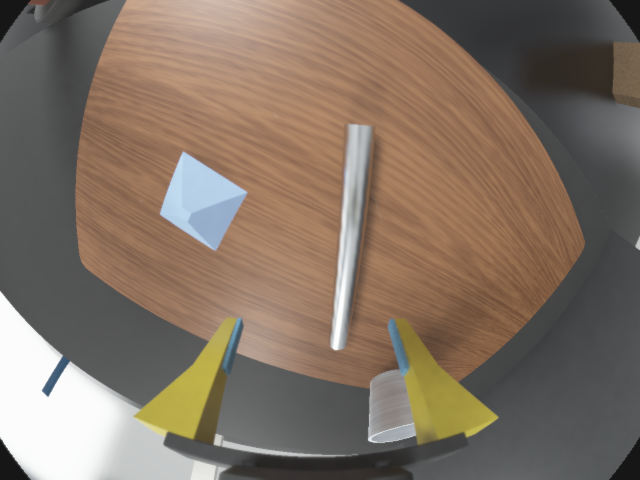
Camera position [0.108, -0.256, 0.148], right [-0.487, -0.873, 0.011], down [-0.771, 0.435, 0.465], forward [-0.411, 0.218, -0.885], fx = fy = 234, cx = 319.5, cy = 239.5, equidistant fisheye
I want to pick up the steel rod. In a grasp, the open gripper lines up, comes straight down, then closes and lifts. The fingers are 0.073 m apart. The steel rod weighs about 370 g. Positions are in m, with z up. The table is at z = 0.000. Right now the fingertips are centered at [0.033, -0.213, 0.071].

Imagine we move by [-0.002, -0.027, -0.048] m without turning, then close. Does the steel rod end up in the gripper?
No
